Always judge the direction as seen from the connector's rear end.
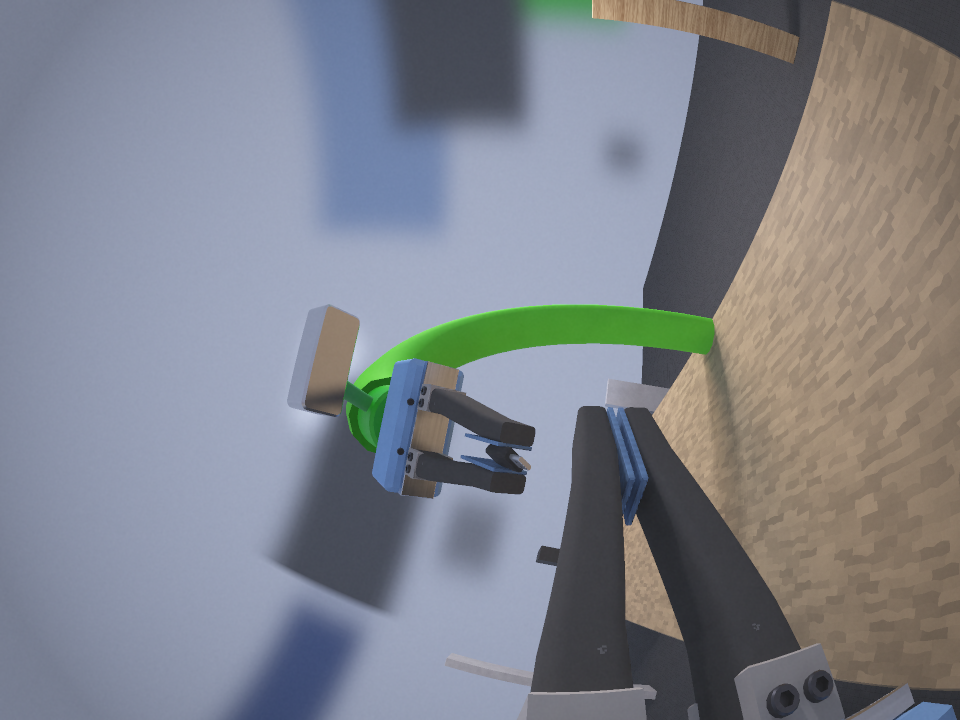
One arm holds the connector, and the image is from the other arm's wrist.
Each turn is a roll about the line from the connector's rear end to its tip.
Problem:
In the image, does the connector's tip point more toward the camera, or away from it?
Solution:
toward
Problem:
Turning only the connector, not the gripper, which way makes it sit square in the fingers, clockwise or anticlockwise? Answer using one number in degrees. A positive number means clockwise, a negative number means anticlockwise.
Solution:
31
